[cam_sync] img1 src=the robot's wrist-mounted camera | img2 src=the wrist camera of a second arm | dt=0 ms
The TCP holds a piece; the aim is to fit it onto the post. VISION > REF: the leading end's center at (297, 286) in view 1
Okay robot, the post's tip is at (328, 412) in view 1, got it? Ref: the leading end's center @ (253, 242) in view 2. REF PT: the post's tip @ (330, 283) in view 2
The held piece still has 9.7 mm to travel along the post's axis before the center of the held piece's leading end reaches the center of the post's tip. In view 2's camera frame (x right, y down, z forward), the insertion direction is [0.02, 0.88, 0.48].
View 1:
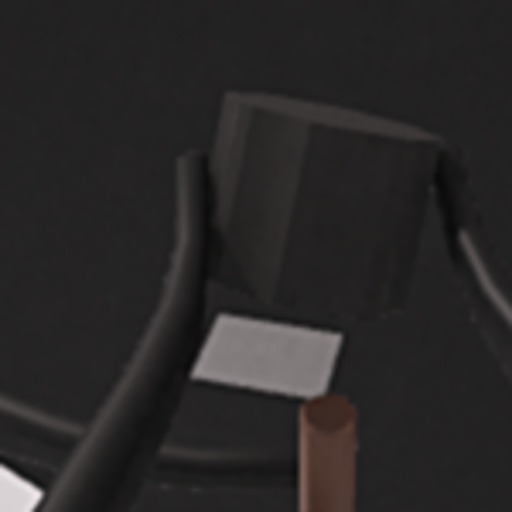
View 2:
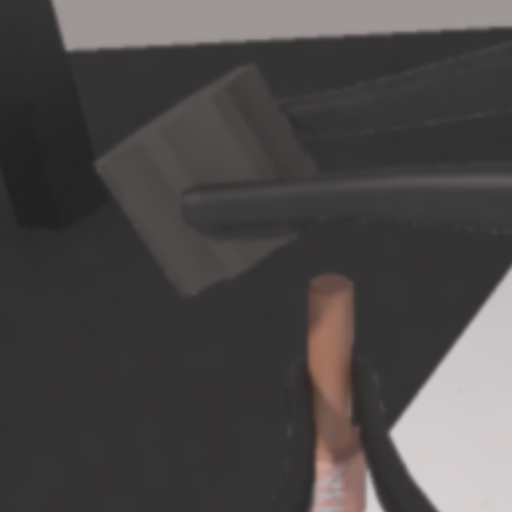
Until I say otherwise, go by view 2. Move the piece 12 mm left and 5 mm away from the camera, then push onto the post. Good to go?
No. That move goes the wrong way. Tilt the piece's back end 31 deg right and 10 deg towards the camera, pivoting on its leading end. Shift the piece 12 mm right and 5 mm away from the camera. Then push it straight on.
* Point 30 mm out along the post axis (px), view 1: (331, 226)
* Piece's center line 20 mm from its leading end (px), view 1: (329, 134)
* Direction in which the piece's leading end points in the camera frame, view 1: [-0.20, 0.98, 0.07]
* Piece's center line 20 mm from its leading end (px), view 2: (180, 128)
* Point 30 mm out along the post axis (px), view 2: (331, 99)
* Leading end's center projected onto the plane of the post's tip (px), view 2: (255, 299)
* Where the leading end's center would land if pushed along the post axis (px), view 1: (297, 340)
